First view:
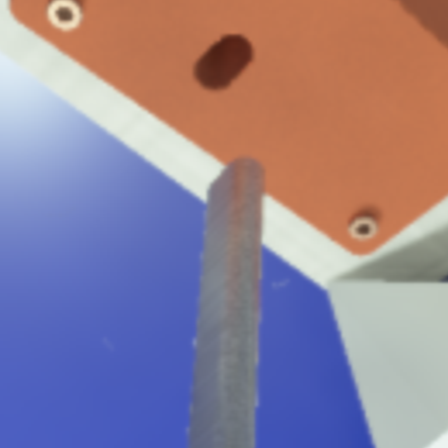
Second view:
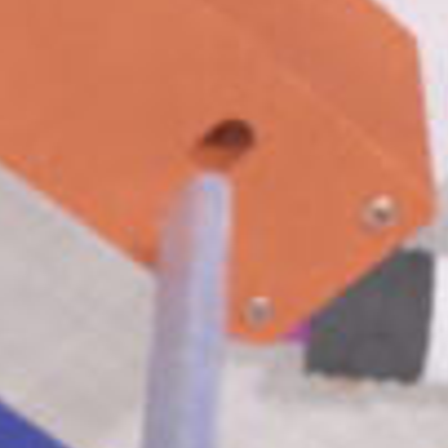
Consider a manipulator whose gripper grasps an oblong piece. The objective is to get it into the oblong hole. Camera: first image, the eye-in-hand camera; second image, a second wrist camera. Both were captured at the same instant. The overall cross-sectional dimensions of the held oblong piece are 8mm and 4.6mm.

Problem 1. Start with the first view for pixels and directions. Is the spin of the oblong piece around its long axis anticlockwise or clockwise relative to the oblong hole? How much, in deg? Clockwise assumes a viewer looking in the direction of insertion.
2.0° anticlockwise

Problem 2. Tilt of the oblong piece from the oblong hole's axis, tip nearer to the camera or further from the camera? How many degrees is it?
4.5° further

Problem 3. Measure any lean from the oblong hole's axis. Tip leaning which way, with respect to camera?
Away from the camera.

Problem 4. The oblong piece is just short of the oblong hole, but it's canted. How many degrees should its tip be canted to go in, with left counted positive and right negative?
+1.6°

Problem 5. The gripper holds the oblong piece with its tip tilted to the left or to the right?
The tip is tilted to the right.

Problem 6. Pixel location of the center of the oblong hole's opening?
(223, 63)

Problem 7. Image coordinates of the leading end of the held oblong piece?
(236, 183)

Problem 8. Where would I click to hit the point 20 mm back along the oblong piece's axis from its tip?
(228, 304)

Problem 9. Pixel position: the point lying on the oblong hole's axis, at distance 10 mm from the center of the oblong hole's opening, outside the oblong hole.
(222, 121)

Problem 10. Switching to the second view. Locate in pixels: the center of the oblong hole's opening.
(223, 147)

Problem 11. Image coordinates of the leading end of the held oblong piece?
(197, 200)

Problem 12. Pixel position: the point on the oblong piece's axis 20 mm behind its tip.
(187, 333)

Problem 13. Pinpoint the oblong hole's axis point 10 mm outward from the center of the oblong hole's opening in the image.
(217, 195)

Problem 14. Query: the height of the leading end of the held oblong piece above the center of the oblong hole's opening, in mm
16

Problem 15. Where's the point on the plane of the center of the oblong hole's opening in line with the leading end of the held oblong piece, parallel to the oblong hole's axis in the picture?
(208, 121)

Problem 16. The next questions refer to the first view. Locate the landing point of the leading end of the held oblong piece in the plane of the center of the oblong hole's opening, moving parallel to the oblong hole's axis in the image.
(237, 87)
